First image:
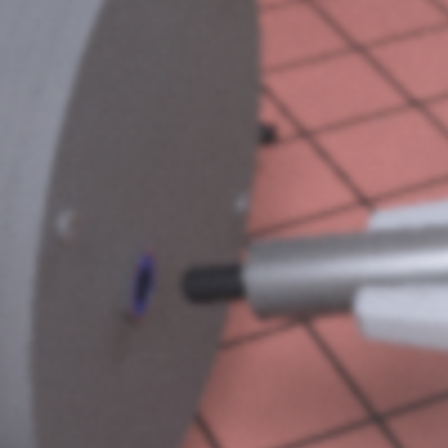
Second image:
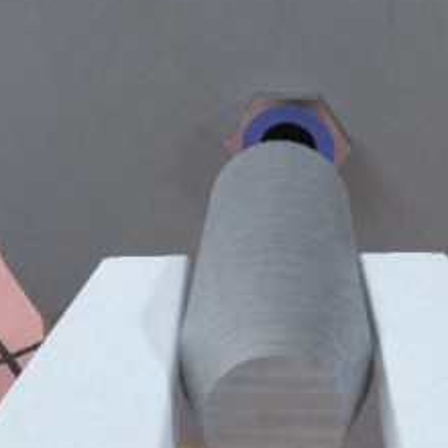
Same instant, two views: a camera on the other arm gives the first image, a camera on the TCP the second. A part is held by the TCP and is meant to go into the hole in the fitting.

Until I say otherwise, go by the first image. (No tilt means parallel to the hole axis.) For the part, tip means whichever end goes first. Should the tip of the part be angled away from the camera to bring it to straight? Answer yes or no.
no
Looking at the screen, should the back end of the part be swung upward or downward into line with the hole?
downward
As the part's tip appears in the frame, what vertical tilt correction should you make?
Tip tilted up
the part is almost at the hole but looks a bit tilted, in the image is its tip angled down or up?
its tip is angled down.
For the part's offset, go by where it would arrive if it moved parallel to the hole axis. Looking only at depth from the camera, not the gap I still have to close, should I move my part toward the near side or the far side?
Toward the far side.
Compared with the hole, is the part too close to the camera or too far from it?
Too close
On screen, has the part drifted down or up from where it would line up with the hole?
Up
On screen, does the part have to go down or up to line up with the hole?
Down
